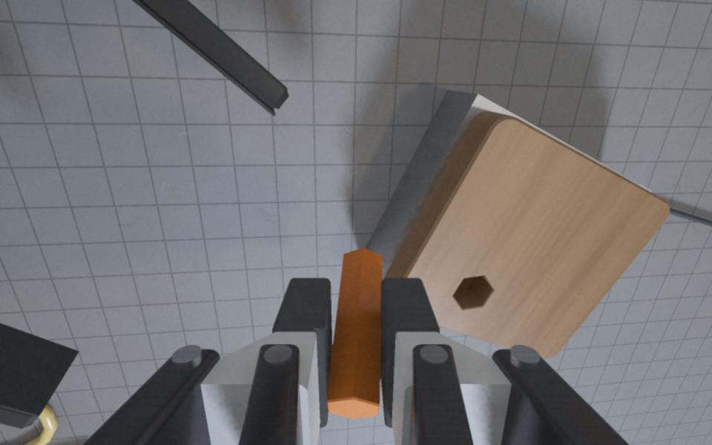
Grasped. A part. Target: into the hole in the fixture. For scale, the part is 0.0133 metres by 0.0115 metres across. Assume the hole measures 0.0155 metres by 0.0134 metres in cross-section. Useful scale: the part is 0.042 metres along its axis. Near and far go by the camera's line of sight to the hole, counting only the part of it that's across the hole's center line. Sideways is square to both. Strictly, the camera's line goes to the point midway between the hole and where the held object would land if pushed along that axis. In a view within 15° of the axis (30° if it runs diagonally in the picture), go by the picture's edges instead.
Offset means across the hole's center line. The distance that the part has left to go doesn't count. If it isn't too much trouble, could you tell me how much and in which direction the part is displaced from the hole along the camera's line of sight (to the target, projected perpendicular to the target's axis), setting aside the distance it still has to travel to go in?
39.0 mm toward the camera
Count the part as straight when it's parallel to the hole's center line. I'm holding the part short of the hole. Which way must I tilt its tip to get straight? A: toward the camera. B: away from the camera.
B
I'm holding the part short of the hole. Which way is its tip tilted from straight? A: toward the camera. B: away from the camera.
A
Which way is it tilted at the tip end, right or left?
right
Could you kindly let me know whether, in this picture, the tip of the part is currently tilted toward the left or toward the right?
The tip is tilted toward the right.
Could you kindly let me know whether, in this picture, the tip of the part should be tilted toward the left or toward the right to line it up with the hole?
The tip should be tilted toward the left.
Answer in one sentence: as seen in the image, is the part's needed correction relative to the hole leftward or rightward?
Its needed correction is rightward.
